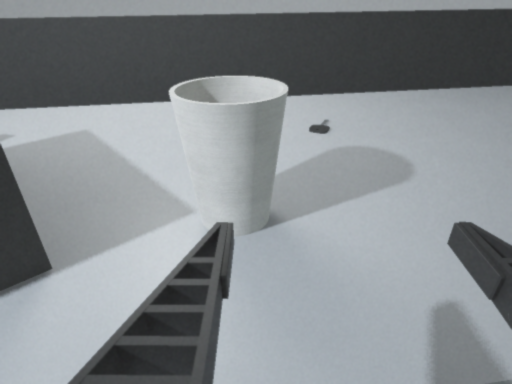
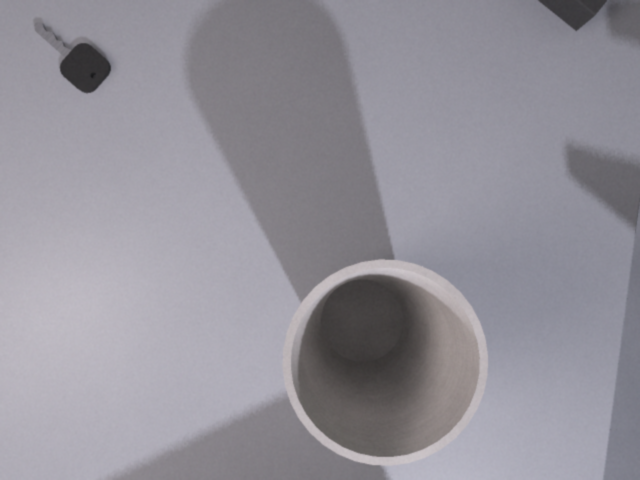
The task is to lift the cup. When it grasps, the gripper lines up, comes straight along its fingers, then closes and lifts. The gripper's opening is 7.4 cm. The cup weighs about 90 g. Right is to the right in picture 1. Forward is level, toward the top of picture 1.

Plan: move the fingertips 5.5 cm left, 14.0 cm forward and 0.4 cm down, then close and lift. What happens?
A finger hits the cup on the way in.

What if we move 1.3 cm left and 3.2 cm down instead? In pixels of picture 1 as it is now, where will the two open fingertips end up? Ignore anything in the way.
(203, 298) and (392, 298)

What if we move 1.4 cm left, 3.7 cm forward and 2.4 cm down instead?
(211, 226) and (368, 226)
